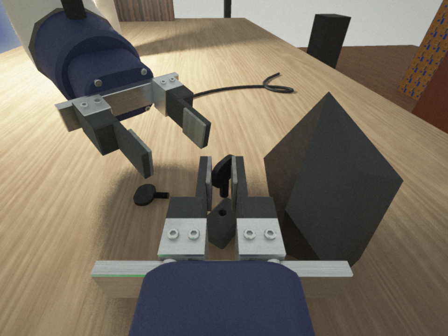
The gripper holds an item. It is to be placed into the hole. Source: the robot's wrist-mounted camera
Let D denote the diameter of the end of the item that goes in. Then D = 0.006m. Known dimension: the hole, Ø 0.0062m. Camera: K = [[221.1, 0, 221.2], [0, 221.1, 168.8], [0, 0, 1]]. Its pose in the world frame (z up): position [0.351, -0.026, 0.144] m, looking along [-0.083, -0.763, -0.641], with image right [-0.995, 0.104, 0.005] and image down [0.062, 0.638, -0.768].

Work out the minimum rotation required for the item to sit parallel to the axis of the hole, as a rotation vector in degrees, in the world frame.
[0, 0, 0]

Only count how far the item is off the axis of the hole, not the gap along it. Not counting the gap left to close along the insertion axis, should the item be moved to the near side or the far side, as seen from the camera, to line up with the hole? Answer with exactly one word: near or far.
far

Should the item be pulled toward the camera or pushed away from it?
pushed

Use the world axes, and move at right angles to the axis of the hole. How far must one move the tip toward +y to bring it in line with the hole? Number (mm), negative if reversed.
-7.4

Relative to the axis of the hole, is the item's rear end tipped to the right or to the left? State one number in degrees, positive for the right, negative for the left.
0.0

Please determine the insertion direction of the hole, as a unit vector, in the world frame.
[0.00, 0.00, -1.00]

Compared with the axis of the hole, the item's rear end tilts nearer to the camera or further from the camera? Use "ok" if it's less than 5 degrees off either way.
ok
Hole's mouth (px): [222, 212]
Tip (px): [224, 194]
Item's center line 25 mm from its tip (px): [224, 165]
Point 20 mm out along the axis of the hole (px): [223, 193]
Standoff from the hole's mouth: 26.7 mm
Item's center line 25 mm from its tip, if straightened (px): [224, 165]
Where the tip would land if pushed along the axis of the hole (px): [223, 220]
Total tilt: 0.0 degrees
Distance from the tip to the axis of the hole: 7.4 mm
